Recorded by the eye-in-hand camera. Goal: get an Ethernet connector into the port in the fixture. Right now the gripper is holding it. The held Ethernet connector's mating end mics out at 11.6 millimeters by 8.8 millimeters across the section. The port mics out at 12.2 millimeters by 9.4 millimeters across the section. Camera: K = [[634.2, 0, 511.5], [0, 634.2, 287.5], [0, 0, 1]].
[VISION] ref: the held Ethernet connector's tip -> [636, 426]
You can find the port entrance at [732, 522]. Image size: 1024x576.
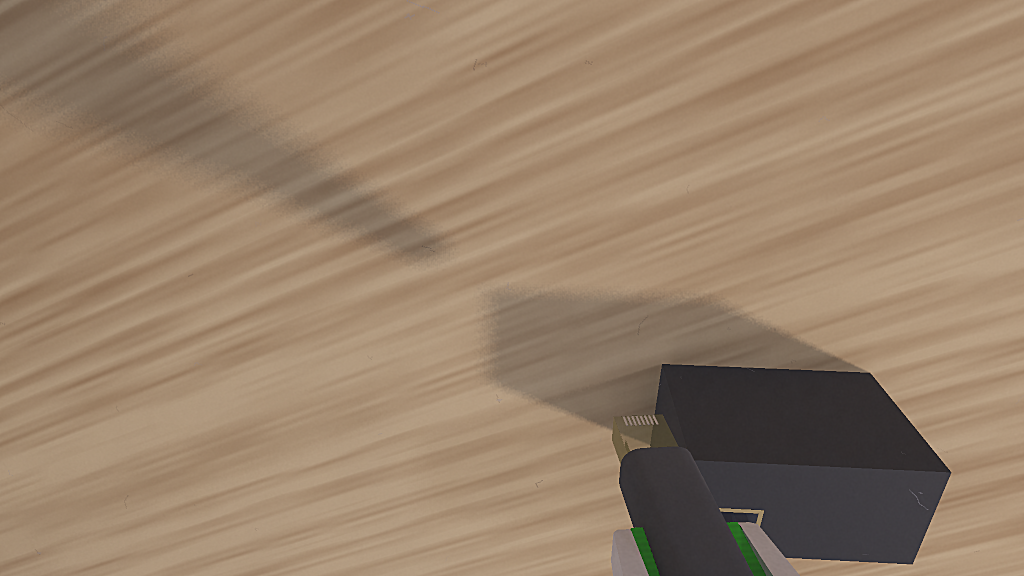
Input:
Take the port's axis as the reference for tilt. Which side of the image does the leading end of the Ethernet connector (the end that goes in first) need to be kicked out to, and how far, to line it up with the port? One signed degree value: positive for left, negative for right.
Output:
-8°
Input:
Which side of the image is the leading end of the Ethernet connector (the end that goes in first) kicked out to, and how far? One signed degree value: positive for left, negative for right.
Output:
8°
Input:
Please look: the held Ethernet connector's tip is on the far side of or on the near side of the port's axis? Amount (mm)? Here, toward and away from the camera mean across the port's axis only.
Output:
39 mm to the near side
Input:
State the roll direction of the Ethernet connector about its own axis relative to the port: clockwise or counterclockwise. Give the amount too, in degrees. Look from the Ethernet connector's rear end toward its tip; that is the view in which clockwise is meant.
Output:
1 degree counterclockwise
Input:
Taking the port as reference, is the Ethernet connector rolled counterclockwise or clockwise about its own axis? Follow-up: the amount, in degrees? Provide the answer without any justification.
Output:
1 degree counterclockwise
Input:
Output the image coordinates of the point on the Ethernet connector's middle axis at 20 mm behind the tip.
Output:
[661, 485]
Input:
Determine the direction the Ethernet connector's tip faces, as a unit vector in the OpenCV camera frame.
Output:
[-0.08, -0.41, 0.91]
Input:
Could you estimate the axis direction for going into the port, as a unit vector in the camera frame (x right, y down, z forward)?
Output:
[0.05, -0.44, 0.90]
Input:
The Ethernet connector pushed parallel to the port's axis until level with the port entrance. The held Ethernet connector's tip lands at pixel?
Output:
[635, 420]
